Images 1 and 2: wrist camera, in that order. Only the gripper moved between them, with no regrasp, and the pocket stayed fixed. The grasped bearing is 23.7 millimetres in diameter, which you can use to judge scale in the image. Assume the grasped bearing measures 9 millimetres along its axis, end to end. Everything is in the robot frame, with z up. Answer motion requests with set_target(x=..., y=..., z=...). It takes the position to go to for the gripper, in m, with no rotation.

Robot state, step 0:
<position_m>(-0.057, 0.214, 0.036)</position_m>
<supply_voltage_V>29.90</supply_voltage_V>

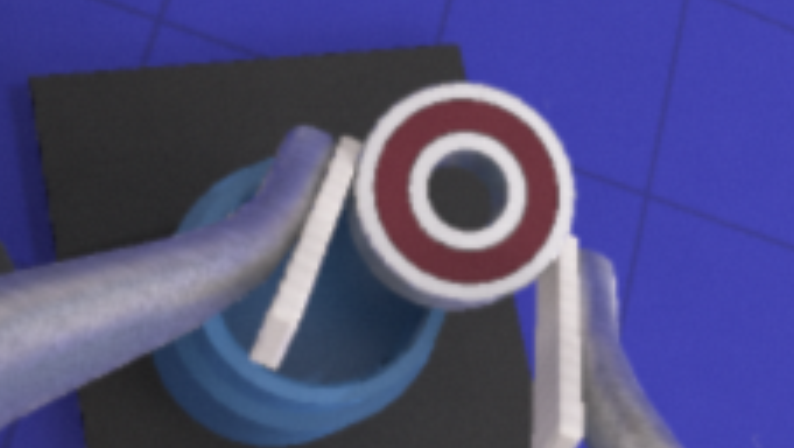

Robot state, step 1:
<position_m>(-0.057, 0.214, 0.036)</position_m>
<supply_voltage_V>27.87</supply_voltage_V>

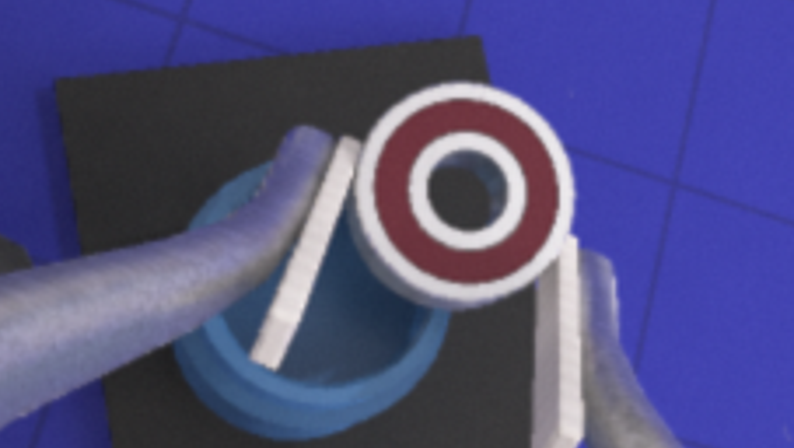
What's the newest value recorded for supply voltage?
27.87 V
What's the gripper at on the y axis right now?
0.214 m
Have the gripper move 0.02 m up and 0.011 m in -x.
set_target(x=-0.068, y=0.214, z=0.056)
